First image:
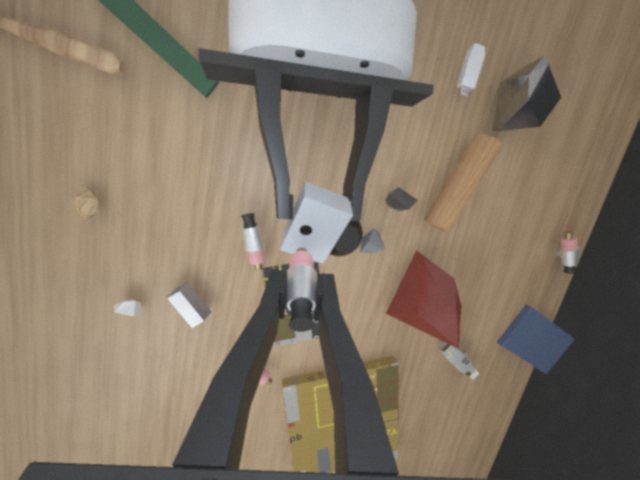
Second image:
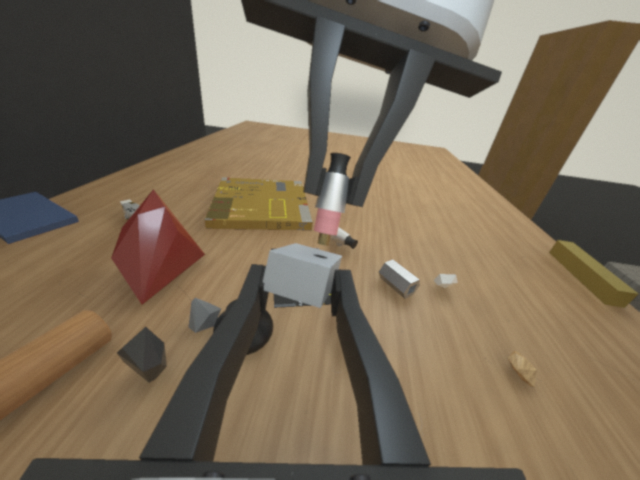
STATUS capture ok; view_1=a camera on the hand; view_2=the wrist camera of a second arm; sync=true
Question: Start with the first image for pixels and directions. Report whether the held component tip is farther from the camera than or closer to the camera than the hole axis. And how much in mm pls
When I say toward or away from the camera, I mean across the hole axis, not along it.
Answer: farther, 12.2 mm

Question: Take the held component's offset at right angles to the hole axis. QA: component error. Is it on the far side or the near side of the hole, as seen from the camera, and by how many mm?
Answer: Far side, 12.2 mm

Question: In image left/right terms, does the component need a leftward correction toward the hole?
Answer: No

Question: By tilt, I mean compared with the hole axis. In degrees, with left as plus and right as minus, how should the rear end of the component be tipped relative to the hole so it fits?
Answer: +2°

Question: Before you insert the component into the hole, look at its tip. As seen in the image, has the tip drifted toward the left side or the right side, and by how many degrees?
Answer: The left side, 2 degrees

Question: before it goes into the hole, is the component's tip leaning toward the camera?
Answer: yes

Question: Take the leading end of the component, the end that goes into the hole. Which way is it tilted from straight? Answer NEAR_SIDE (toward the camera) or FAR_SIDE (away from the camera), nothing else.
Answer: NEAR_SIDE

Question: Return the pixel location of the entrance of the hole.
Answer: (305, 230)

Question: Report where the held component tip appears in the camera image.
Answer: (301, 251)

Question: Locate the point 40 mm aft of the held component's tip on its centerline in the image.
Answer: (301, 307)

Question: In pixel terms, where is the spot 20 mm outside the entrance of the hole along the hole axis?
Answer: (304, 253)

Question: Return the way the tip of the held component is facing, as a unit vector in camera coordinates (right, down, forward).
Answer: [-0.04, -0.64, 0.77]

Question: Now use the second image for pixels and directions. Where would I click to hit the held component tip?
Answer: (322, 244)

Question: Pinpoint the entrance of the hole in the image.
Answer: (320, 256)

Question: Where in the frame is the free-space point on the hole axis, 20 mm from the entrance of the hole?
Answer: (329, 218)

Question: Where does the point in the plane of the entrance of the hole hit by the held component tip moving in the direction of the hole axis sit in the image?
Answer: (320, 252)

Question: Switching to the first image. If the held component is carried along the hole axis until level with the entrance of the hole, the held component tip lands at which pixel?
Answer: (301, 246)

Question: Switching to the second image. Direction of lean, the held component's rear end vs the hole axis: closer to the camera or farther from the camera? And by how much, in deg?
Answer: farther, 1°

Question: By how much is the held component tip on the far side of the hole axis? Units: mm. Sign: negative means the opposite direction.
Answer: 12.4

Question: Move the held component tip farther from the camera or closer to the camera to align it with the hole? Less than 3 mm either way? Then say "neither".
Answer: closer
